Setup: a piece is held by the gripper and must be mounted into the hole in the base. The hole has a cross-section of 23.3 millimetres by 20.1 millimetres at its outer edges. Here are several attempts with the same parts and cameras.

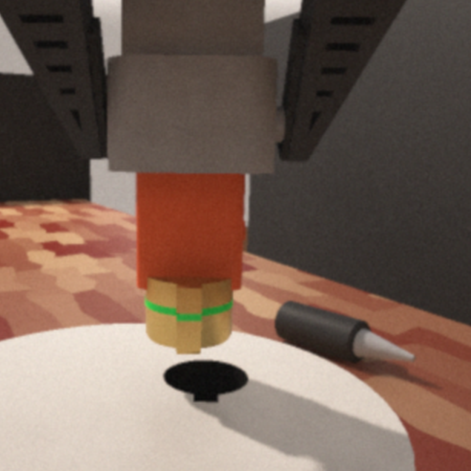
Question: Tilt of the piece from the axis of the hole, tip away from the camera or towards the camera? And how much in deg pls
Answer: 0 degrees
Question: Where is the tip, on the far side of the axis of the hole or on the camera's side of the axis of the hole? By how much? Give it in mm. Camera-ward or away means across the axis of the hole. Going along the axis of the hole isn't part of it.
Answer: camera's side, 1.2 mm
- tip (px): (188, 334)
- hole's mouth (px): (205, 376)
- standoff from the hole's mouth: 10.7 mm

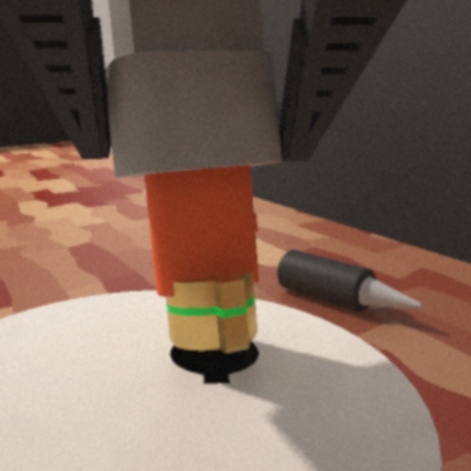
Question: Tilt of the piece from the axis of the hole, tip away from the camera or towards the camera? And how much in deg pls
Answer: towards, 11 degrees
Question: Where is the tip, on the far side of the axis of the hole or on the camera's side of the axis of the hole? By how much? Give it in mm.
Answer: far side, 0.1 mm
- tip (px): (213, 337)
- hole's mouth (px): (214, 352)
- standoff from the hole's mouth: 3.6 mm

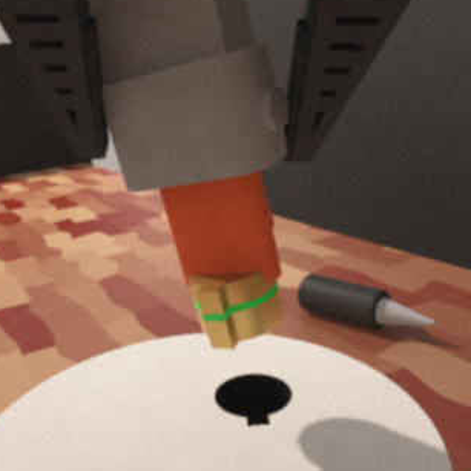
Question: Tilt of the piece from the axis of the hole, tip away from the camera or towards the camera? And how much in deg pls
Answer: away, 1 degree
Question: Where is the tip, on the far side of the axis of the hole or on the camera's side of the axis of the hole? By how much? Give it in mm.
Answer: camera's side, 5.3 mm
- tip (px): (243, 321)
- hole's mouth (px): (252, 394)
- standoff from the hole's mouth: 23.3 mm

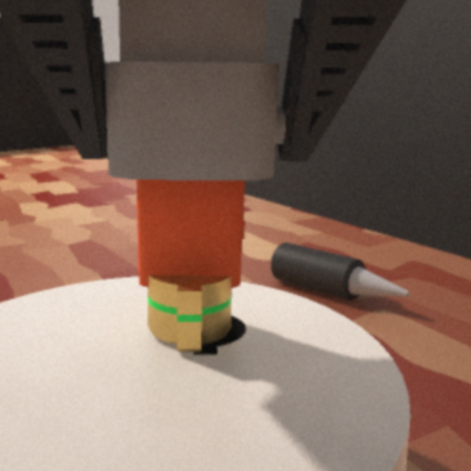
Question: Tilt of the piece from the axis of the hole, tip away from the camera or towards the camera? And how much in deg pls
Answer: 0 degrees
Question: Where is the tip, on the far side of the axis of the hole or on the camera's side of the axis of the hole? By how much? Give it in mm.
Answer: camera's side, 0.1 mm
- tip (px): (189, 326)
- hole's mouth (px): (204, 328)
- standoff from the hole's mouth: 0.6 mm

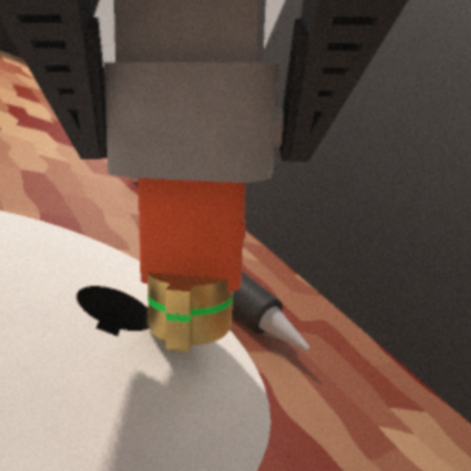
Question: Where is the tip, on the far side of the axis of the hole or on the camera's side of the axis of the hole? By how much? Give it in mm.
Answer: camera's side, 1.3 mm
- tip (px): (189, 326)
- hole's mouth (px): (115, 307)
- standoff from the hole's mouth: 3.7 mm

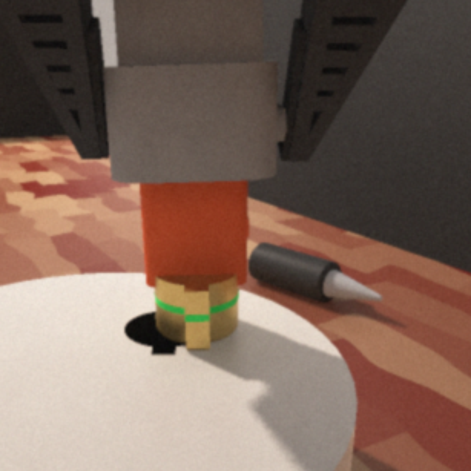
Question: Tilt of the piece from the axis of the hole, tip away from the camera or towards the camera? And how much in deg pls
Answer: away, 1 degree
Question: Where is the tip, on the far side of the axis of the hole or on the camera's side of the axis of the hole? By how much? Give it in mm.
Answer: far side, 0.6 mm
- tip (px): (197, 324)
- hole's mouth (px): (166, 327)
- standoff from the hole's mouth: 0.5 mm
